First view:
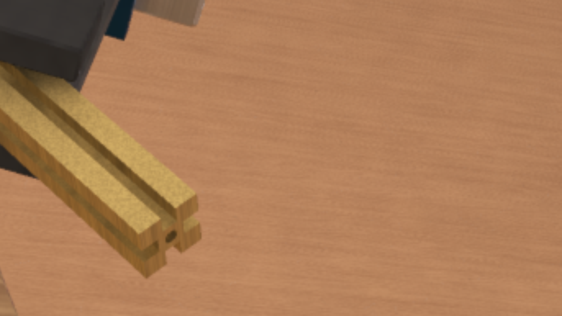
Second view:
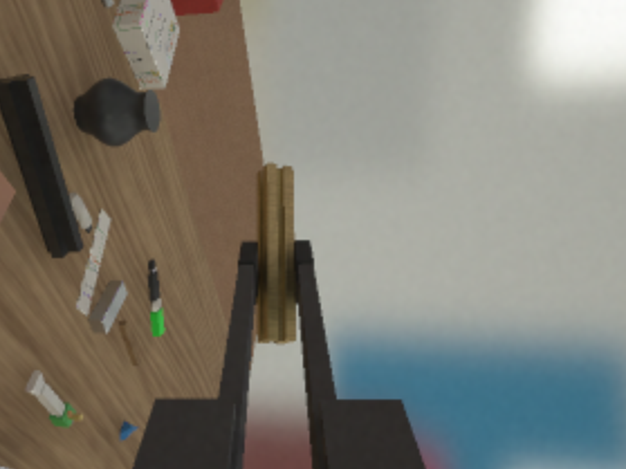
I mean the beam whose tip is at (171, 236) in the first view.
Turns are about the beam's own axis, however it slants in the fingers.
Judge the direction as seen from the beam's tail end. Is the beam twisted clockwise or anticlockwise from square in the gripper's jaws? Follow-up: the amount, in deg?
Clockwise, 24°

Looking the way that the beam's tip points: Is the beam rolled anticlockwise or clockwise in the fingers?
Clockwise
